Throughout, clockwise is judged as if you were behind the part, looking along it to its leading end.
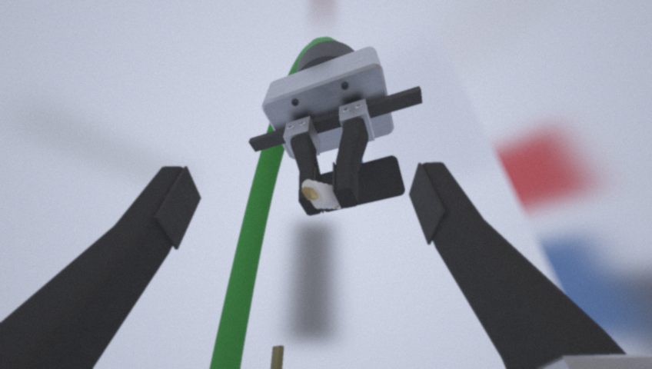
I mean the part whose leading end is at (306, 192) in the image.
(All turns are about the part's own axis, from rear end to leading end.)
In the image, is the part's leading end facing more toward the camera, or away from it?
Toward
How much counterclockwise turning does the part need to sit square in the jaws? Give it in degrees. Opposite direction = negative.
+24.9
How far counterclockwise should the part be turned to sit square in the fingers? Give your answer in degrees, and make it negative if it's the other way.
+24.9
